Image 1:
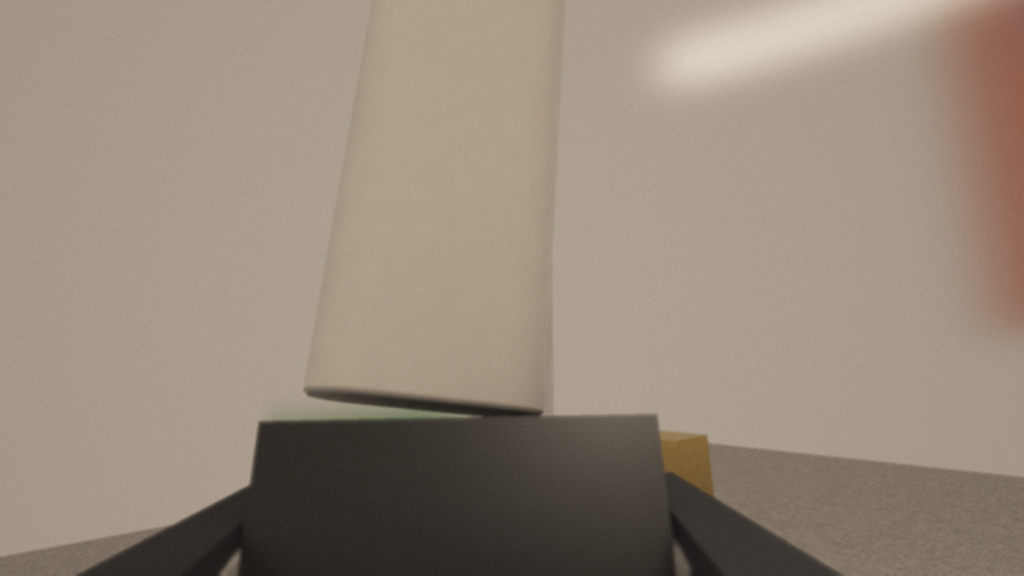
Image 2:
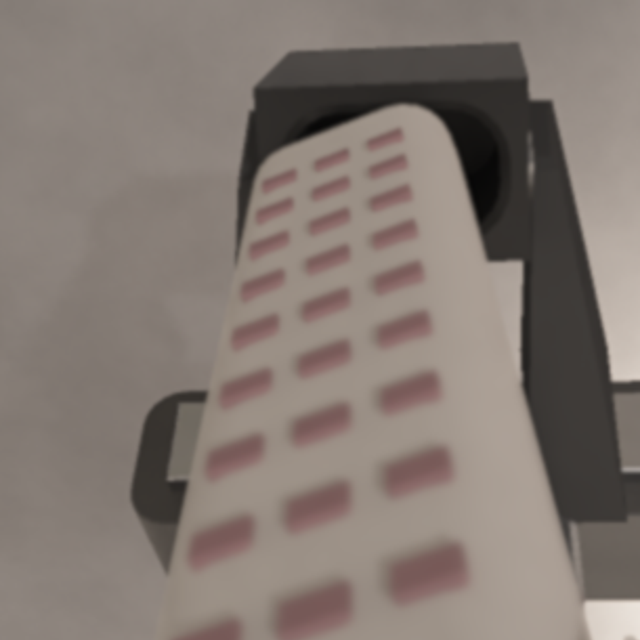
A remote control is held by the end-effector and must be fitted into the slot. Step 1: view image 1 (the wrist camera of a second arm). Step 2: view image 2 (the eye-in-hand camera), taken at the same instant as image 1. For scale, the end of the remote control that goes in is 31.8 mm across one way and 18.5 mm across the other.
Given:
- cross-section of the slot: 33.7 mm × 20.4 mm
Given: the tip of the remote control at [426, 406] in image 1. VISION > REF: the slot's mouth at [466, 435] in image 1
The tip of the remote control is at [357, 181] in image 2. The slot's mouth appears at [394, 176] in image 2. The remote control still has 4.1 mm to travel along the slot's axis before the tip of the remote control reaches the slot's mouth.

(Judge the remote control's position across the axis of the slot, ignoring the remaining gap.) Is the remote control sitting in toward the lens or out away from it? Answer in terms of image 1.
out
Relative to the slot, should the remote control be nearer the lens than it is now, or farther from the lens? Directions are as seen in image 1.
Nearer
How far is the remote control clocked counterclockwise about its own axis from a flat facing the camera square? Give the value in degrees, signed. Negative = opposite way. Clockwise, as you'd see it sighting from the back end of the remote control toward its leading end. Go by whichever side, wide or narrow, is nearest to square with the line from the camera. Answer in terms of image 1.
10
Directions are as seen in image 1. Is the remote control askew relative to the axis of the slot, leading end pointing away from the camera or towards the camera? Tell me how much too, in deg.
Away, 5°
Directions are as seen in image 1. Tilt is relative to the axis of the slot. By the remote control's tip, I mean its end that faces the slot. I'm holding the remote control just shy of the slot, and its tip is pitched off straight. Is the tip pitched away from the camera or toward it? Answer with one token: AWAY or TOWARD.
AWAY
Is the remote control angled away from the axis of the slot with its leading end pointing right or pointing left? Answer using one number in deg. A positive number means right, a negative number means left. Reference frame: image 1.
-5
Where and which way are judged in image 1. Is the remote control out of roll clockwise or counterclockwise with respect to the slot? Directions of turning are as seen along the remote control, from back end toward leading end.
Counterclockwise
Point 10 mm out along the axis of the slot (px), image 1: [467, 362]
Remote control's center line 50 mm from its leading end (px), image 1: [461, 92]
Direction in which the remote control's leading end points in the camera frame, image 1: [-0.07, 0.96, -0.29]
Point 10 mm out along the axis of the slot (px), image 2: [390, 192]
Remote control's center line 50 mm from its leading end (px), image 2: [360, 319]
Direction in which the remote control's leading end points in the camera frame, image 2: [-0.06, -0.44, 0.90]
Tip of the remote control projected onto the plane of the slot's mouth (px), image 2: [359, 175]
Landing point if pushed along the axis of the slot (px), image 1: [425, 436]
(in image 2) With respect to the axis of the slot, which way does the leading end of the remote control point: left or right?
Left
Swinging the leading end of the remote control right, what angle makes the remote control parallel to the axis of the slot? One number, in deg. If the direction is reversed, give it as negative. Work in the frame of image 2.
5
